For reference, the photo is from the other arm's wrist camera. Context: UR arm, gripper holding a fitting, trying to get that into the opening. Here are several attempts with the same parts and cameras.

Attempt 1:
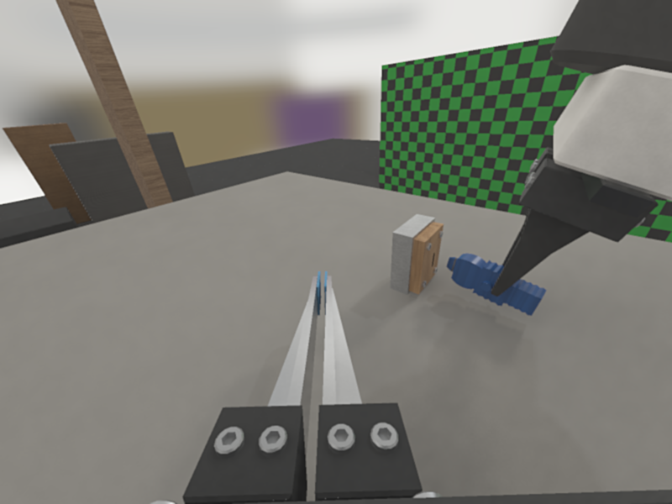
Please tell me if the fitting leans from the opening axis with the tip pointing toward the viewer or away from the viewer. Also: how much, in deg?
3° away

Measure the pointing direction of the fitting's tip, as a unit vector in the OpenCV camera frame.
[-0.70, -0.41, 0.59]

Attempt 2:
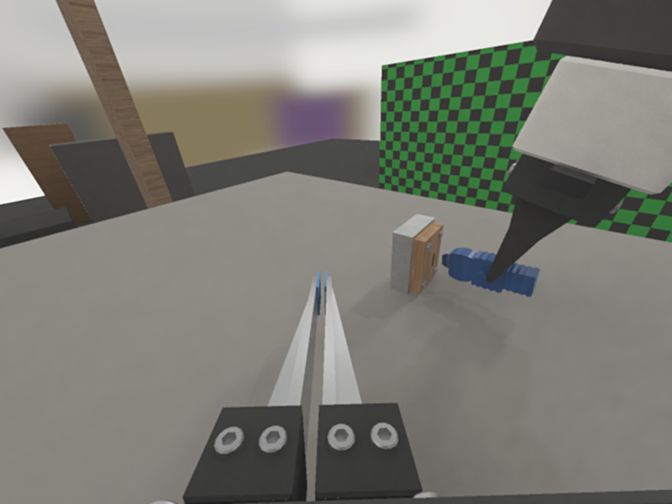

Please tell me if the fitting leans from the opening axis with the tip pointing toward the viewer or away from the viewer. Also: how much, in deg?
6° away

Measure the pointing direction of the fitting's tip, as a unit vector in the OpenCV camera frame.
[-0.72, -0.23, 0.65]
